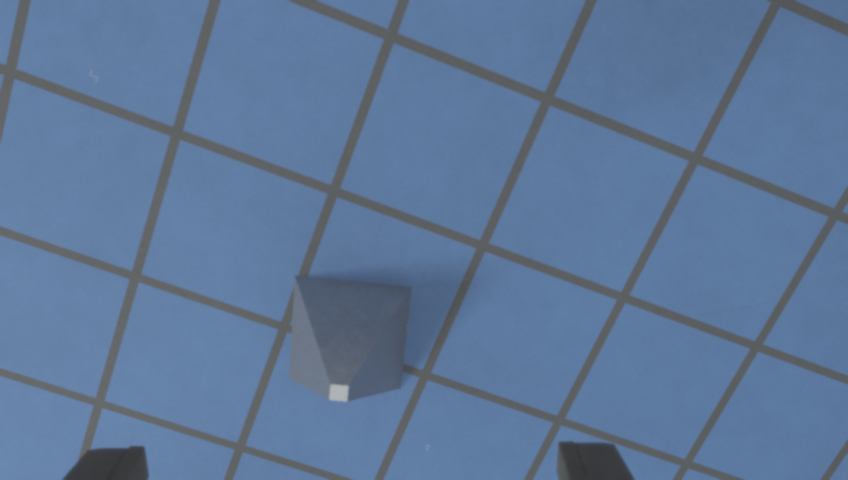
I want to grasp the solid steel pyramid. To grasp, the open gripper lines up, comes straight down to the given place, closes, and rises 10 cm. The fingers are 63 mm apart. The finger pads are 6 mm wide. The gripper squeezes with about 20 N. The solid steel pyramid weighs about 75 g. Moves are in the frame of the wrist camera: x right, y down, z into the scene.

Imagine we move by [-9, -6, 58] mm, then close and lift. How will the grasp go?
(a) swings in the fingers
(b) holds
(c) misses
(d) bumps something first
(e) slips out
b

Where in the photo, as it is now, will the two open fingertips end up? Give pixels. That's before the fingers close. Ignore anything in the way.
[197, 359] and [472, 356]

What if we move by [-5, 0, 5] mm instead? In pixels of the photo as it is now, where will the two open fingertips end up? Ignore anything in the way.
[126, 451] and [519, 446]

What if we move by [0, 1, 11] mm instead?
[171, 449] and [545, 445]

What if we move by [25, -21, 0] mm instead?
[309, 322] and [717, 318]

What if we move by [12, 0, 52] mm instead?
[286, 392] and [569, 389]

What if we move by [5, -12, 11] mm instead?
[200, 368] and [573, 364]

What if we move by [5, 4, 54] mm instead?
[255, 408] and [535, 405]
